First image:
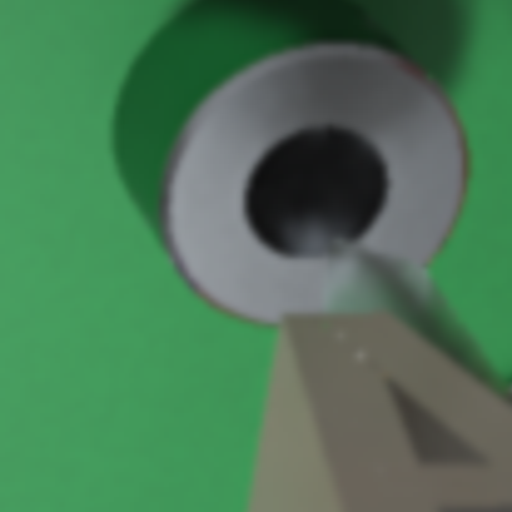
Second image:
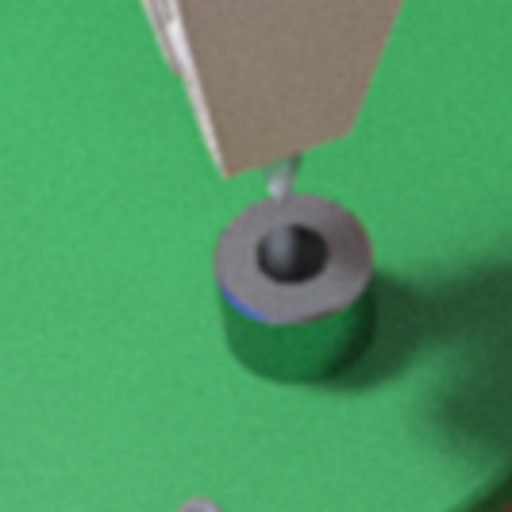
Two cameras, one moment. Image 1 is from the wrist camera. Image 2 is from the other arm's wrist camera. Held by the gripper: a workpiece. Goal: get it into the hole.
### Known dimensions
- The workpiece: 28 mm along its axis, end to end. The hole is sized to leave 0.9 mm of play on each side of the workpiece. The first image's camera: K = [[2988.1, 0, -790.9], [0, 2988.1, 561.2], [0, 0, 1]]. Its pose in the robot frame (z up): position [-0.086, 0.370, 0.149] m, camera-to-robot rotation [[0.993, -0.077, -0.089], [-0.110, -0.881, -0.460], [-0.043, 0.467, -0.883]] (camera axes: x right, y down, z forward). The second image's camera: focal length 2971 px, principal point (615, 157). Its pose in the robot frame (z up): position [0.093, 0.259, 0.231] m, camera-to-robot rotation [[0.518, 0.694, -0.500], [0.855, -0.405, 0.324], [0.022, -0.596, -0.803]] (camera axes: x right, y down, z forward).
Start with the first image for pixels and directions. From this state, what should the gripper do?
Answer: Tilt the workpiece's tail end 2° right, pivoting on its tip. Shift the workpiece 0.9 mm right. Then push it straight in.
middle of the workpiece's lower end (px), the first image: (337, 246)
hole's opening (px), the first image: (315, 193)
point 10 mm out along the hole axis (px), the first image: (381, 275)
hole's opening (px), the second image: (292, 254)
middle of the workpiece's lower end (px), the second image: (284, 202)
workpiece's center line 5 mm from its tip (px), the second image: (279, 166)
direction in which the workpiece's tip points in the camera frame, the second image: [-0.01, 0.63, 0.78]
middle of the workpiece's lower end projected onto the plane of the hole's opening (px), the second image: (289, 246)
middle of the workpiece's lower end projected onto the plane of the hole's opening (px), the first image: (296, 192)
